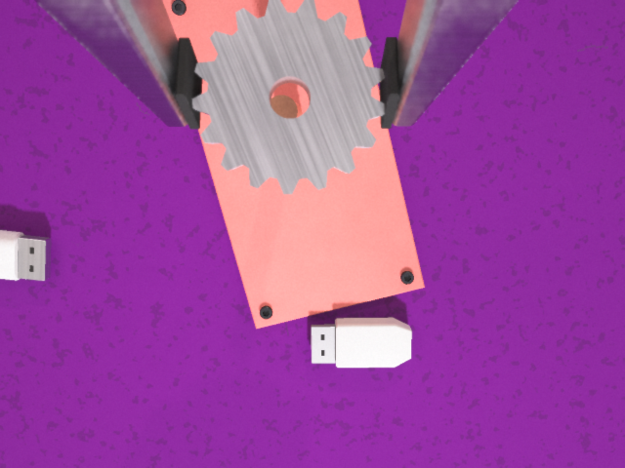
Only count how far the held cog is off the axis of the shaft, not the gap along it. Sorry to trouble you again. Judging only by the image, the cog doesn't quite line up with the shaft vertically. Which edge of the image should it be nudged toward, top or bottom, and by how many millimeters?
Bottom, 1.8 mm

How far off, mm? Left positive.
-3.0 mm

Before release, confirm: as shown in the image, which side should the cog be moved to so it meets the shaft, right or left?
Left

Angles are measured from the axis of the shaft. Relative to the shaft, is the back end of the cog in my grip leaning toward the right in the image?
Yes

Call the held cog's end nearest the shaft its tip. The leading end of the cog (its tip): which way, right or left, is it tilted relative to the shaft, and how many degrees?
Left, 2°

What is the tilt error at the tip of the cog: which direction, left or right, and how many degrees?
Left, 2°

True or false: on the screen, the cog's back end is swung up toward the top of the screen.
True
